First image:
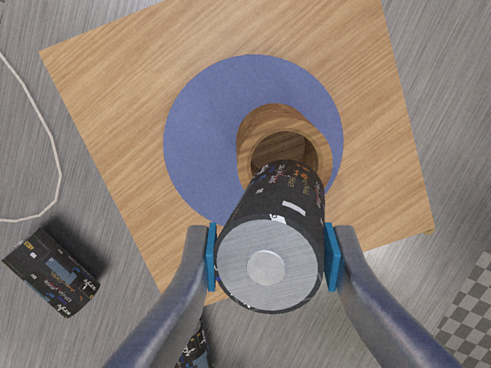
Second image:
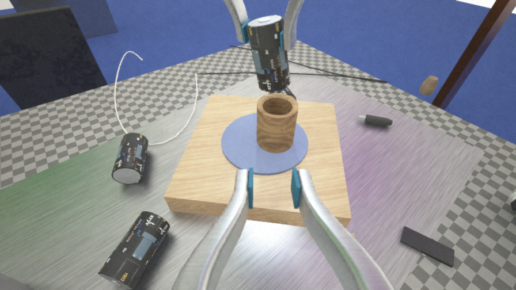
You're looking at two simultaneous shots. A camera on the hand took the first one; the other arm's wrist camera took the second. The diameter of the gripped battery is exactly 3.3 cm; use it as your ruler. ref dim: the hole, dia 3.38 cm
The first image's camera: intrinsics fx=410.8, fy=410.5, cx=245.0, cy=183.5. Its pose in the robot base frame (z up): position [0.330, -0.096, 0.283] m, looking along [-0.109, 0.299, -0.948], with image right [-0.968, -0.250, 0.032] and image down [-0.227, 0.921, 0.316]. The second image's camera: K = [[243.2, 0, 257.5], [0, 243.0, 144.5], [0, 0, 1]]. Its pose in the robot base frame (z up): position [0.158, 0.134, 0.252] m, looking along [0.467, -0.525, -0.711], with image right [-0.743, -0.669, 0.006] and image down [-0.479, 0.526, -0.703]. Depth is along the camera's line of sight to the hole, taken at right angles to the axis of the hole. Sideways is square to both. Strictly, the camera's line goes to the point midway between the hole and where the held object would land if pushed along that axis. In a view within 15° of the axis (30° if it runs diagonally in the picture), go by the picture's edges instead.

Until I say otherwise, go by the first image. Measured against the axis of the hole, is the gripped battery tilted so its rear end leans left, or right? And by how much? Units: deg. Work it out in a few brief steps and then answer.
Tip at (286, 196)
50 mm back along its center line: (271, 249)
If it were straight, that would be at (306, 250)
The difference has a component of 32.0 px left
At about 3.17 px/mm, that's 32.0 / 3.17 = 10.1 mm
Its rear end leans asin(10.1 / 50) = 12° that way, so its tip points right
Answer: Left, 12°
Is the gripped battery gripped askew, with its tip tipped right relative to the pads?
Yes
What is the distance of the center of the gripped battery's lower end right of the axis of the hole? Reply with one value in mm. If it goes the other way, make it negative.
-4.8
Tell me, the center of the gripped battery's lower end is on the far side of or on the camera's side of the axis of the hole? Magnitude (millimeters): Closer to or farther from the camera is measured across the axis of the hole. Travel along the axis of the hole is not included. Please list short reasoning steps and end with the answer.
The first image: tip at (286, 196), hole at (285, 165)
The second image: tip at (274, 84), hole at (277, 104)
Let g be the gap along the axis, d the offset away from the first image's camera, and s the offset to the right in the first image
s ≈ -4.8 mm
In the first image it looks 12.0 mm out along the axis: 0.3 g + 0.95 d + 0.04 s = 12.0
In the second image it looks 20.6 mm out along the axis: 0.81 g - 0.58 d + 0.01 s = 20.6
Solving: g = 28.3 mm, d = 3.9 mm
Answer: Far side, 3.9 mm
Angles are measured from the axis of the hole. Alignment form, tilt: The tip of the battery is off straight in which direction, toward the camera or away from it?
The tip is off straight by 5° away from the camera.
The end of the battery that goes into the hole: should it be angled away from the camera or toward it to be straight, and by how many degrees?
Toward the camera, 5°
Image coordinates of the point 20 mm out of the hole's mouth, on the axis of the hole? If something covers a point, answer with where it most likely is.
(290, 178)
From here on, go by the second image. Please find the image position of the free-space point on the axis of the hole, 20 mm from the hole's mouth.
(278, 89)
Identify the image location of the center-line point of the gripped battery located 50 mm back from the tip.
(266, 33)
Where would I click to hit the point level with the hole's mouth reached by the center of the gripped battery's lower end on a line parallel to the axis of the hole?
(273, 106)
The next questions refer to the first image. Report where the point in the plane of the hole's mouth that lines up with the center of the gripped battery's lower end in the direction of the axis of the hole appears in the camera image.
(278, 176)
